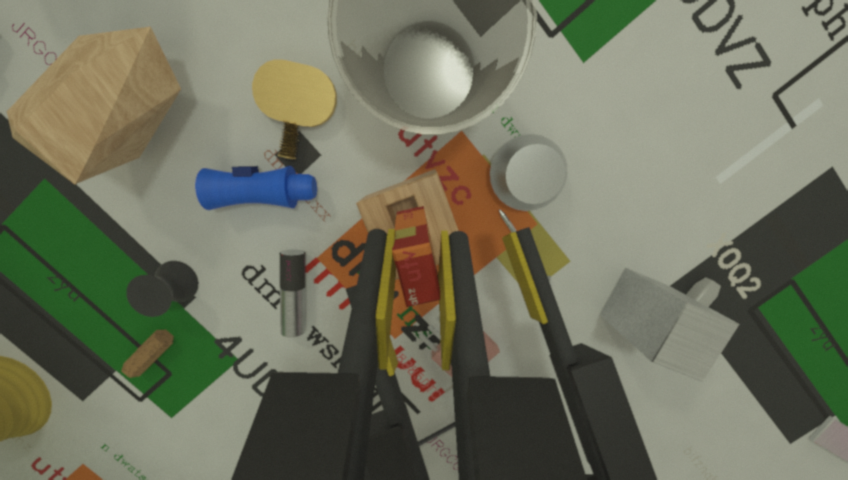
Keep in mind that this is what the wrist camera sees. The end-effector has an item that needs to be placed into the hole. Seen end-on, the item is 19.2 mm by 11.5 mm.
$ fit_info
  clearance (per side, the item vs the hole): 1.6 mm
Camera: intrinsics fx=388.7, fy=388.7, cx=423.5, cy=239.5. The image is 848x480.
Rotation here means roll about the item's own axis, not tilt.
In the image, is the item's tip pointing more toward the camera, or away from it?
away
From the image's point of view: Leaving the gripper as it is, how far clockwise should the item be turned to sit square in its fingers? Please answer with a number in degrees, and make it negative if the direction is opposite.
14
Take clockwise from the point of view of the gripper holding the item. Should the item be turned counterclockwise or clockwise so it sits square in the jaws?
clockwise
